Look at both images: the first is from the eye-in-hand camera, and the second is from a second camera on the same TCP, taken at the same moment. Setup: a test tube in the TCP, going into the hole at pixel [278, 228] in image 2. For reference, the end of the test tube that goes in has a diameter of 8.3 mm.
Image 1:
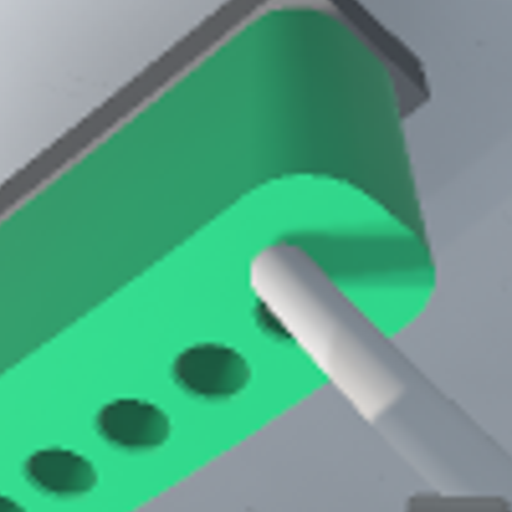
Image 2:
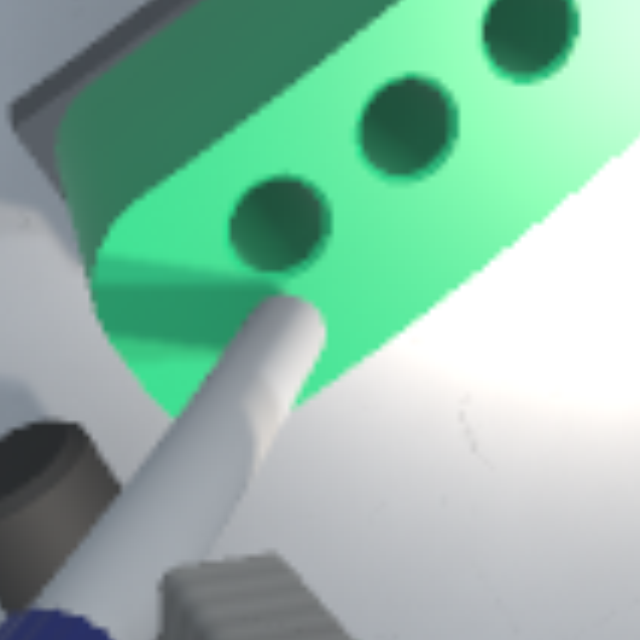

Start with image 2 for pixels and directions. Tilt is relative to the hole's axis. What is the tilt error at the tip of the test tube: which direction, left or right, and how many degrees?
Right, 23.6°
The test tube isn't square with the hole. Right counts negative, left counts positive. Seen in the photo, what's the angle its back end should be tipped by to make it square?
-23.6°
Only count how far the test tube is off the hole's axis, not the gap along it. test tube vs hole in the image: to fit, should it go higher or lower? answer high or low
high
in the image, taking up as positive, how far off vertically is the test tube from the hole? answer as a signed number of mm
-10 mm
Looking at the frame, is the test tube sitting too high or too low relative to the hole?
Too low
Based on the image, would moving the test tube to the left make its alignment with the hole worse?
No
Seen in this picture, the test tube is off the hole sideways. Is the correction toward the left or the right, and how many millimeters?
Toward the left, 1 mm
